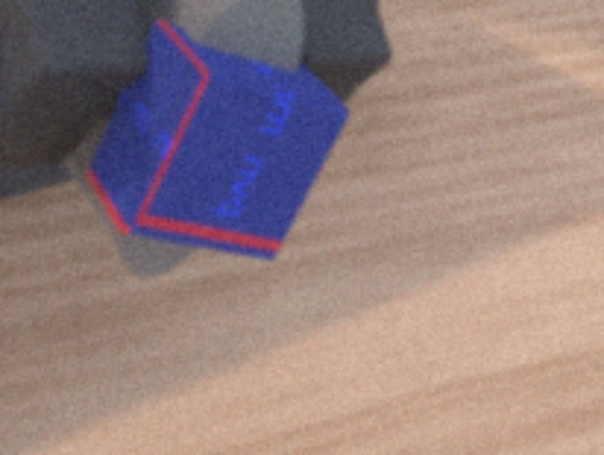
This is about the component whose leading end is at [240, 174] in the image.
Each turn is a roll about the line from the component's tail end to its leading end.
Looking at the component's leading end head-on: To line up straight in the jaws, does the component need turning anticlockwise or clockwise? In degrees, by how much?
Anticlockwise, 15°
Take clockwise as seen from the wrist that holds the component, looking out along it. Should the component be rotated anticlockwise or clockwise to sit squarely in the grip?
Clockwise
